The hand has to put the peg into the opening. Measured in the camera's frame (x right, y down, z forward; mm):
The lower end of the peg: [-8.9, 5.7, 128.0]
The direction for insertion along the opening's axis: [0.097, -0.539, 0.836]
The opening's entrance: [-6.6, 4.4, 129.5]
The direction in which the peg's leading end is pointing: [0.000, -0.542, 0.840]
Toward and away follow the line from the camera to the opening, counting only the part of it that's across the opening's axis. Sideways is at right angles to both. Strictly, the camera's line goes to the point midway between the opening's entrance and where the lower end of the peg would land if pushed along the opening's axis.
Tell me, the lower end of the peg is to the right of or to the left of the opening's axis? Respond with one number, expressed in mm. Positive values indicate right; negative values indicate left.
-1.9
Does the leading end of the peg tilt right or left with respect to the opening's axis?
Left
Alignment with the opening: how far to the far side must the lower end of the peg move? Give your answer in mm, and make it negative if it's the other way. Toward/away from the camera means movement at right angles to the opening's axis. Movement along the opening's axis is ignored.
-0.7
